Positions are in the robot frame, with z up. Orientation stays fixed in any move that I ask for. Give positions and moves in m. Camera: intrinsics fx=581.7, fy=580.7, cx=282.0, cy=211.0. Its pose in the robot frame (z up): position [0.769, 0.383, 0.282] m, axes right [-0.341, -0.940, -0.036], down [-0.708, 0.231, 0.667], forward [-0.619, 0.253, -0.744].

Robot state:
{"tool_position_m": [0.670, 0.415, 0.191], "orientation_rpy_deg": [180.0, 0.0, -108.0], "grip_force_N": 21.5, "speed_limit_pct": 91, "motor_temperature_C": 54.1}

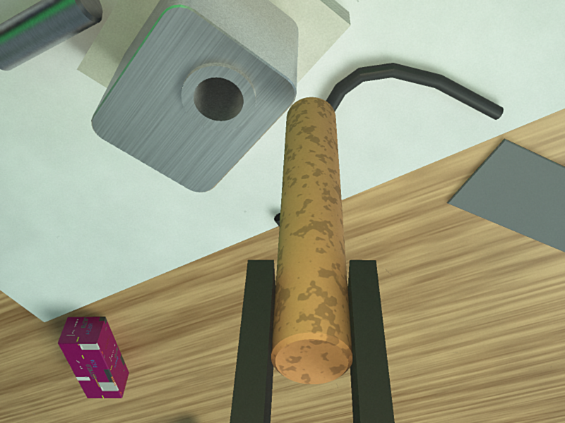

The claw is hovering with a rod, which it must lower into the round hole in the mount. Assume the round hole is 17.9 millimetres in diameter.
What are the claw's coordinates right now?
[0.670, 0.415, 0.191]

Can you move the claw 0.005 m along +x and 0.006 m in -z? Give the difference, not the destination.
[0.005, 0.000, -0.006]

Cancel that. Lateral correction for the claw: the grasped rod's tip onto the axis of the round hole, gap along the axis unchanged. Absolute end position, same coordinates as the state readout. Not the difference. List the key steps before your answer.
Now at [0.670, 0.415, 0.191]
Move by [0.013, 0.030, 0.000]
x: 0.670 + 0.013 = 0.683
y: 0.415 + 0.030 = 0.445
z: 0.191 + 0.000 = 0.191
So: [0.683, 0.445, 0.191]

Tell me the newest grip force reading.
21.5 N
